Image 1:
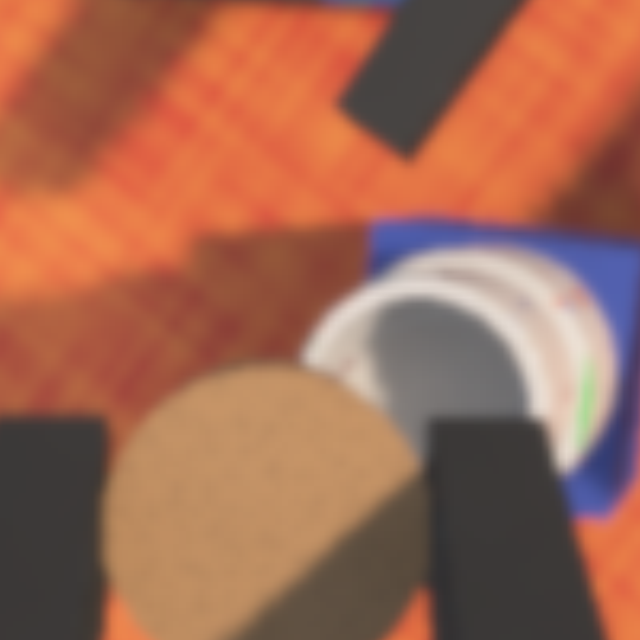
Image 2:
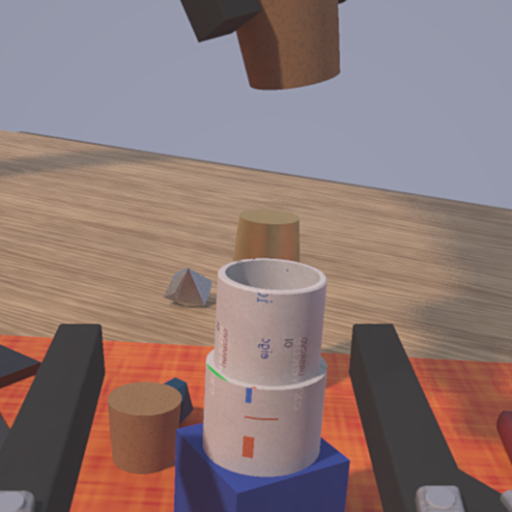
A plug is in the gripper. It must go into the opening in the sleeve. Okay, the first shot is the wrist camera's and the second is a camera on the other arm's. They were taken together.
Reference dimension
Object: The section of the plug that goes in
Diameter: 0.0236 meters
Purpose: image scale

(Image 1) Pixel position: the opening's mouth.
(419,407)
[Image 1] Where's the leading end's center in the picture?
(267,482)
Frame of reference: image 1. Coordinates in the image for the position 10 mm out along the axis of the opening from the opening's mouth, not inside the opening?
(400,417)
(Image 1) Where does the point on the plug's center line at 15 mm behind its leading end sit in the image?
(267,512)
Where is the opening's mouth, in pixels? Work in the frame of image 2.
(272,274)
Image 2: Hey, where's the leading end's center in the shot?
(294,78)
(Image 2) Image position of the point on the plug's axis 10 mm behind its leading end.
(288,34)
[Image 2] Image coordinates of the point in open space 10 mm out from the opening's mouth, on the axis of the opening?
(275,235)
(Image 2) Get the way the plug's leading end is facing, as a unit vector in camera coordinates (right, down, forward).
[0.15, 0.89, 0.43]
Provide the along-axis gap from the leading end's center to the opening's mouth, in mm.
47.5
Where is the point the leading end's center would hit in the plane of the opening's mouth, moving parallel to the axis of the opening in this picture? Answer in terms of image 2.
(281,269)
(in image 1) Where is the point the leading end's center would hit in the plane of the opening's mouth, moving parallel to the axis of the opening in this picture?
(380,424)
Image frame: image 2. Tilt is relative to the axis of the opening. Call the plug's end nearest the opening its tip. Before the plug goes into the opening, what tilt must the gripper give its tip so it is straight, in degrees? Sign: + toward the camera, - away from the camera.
+8°
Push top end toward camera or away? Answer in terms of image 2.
away
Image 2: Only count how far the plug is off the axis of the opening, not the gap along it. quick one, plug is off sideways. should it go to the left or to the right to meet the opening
to the left
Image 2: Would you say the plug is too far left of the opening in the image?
No
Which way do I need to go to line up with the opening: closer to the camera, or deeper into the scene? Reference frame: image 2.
Closer to the camera.
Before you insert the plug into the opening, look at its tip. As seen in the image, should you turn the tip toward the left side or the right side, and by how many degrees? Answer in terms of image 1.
The right side, 15 degrees
